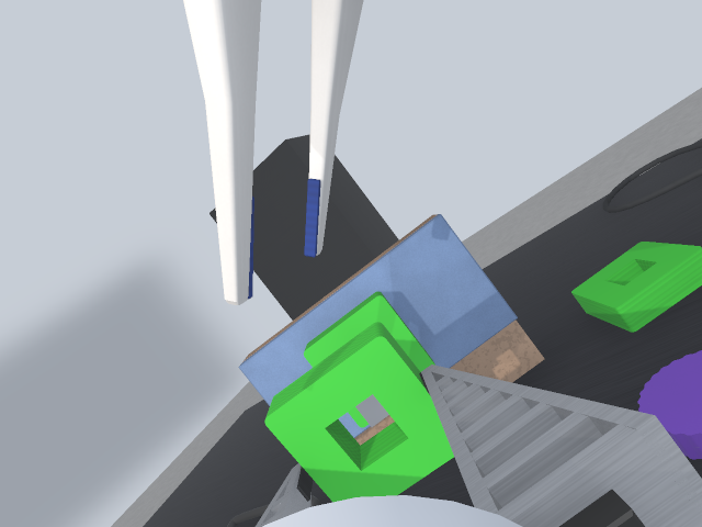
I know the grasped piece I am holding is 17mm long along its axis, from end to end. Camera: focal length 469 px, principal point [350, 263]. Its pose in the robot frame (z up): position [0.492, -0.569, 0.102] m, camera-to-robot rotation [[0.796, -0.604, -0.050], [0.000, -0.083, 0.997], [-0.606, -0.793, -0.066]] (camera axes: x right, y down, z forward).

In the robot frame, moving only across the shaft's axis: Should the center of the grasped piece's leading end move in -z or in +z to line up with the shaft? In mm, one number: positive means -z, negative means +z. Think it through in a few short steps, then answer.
Move right ≈ 5.0 mm, along [0.86, 0.00, -0.51]
Move away from the camera ≈ 1.9 mm, along [-0.51, 0.00, -0.86]
z: 5.0 × -0.51 + 1.9 × -0.86 = -4.2 mm
=> 4.2

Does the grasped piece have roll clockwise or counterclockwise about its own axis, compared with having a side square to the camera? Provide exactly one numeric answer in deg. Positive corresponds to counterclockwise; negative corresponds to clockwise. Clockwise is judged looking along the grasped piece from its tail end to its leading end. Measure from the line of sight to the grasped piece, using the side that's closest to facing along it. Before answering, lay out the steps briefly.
Across its leading end, its midline runs from [312, 448] to [420, 371]
Square to the camera, that would run from [297, 414] to [433, 406]
So it's rolled about 34° counterclockwise
=> 34

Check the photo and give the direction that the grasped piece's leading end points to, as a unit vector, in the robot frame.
[0.06, 0.99, 0.08]

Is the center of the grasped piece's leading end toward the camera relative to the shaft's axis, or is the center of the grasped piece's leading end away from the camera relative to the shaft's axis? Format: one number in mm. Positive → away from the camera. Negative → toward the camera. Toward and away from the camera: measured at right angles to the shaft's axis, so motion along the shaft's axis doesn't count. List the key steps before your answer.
Leading end at [365, 410], shaft at [376, 397]
Gap along the axis ≈ 17.8 mm
Pushed straight on, it lands at [364, 394]
Its miss has a component of 4.2 px toward the camera
Scale that way ≈ 2.25 px/mm
Offset = 4.2 / 2.25 = 1.9 mm
=> -1.9

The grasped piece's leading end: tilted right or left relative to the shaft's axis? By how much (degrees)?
1° right

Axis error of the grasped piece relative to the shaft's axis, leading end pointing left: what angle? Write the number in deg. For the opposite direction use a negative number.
-1

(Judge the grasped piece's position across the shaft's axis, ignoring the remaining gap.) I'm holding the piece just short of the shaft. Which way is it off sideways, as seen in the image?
Left.

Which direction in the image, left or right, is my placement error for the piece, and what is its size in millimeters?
Left, 5.0 mm

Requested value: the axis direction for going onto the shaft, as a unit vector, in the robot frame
[0.00, 1.00, 0.00]

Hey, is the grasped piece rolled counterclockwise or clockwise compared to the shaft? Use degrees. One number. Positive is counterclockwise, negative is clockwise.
0

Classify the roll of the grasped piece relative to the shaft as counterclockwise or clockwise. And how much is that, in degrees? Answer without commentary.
0°

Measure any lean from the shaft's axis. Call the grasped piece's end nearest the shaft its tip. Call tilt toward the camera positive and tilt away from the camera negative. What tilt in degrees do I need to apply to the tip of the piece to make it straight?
-6°

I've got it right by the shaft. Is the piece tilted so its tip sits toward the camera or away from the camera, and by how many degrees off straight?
Tip toward the camera, 6°

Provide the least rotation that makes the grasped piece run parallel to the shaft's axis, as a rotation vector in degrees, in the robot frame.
[-5, 0, 4]

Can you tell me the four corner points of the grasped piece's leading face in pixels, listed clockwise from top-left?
[269, 399], [378, 318], [460, 422], [352, 495]

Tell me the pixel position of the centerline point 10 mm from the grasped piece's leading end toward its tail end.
[366, 423]

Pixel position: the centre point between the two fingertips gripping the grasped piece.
[366, 422]

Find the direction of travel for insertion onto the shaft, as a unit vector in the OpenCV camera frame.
[0.00, -0.08, 1.00]

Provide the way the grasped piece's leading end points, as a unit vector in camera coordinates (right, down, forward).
[0.00, -0.19, 0.98]

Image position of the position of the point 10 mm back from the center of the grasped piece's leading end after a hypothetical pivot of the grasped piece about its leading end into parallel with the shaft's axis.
[366, 421]
